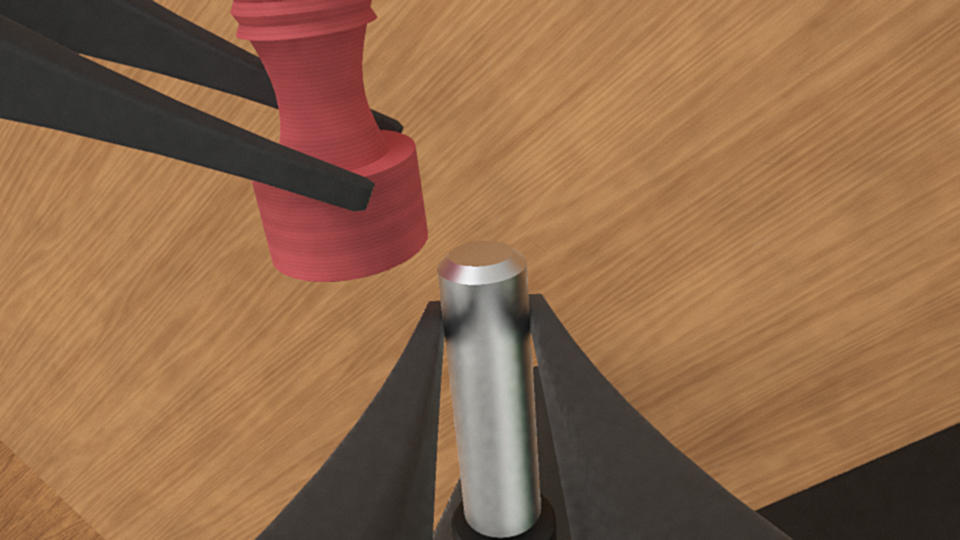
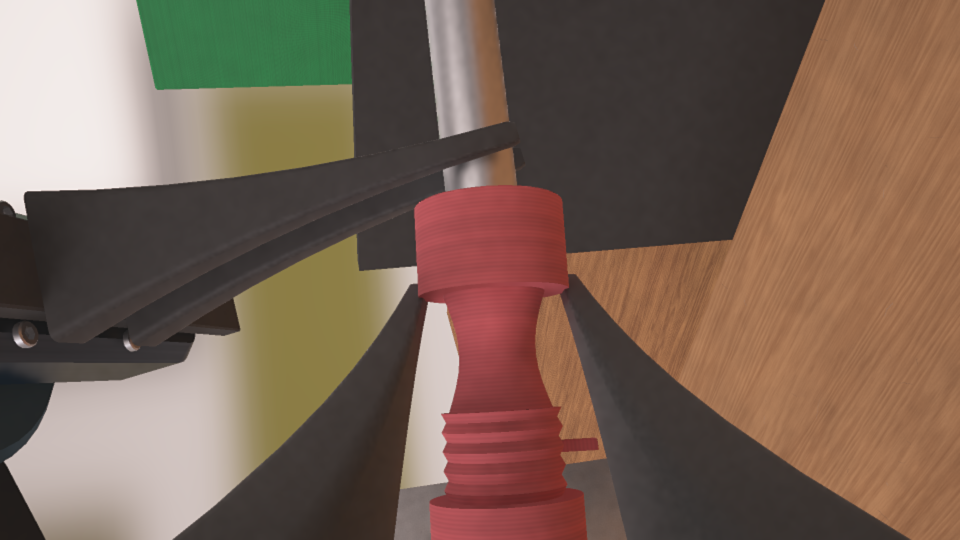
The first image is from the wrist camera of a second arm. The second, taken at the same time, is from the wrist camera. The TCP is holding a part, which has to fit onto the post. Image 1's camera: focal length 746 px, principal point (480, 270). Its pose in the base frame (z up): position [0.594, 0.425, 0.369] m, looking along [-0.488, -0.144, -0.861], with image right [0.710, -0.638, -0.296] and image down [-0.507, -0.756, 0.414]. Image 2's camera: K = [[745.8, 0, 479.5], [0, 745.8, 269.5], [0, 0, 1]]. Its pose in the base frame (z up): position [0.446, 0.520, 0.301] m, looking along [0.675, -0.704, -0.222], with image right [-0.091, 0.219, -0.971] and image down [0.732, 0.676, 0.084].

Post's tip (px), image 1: (480, 253)
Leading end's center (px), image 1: (351, 245)
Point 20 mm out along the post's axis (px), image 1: (470, 128)
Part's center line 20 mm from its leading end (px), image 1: (327, 123)
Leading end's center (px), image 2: (488, 205)
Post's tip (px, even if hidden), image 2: (484, 220)
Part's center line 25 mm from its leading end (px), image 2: (497, 354)
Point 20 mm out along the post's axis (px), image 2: (496, 321)
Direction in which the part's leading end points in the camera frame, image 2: [-0.06, -0.98, 0.17]
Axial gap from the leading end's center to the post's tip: 2.1 mm
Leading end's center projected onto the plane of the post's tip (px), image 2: (486, 193)
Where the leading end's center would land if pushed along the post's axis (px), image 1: (353, 257)
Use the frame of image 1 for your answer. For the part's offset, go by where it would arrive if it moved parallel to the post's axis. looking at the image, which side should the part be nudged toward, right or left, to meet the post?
right
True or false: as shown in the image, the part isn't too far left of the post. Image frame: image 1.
False
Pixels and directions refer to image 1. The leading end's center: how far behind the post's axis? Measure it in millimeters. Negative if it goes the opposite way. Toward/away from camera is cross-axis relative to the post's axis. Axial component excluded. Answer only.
+4.7
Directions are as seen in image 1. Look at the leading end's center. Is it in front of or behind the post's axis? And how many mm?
4.7 mm behind
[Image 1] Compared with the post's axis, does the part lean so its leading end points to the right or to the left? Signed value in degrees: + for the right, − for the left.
+1
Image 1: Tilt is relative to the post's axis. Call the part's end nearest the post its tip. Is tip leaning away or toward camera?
away
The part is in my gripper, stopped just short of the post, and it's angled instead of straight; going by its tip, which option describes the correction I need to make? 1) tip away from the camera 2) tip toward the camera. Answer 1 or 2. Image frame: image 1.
2
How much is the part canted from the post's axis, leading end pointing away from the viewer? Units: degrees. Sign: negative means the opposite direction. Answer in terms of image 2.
+1
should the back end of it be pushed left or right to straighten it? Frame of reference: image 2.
right
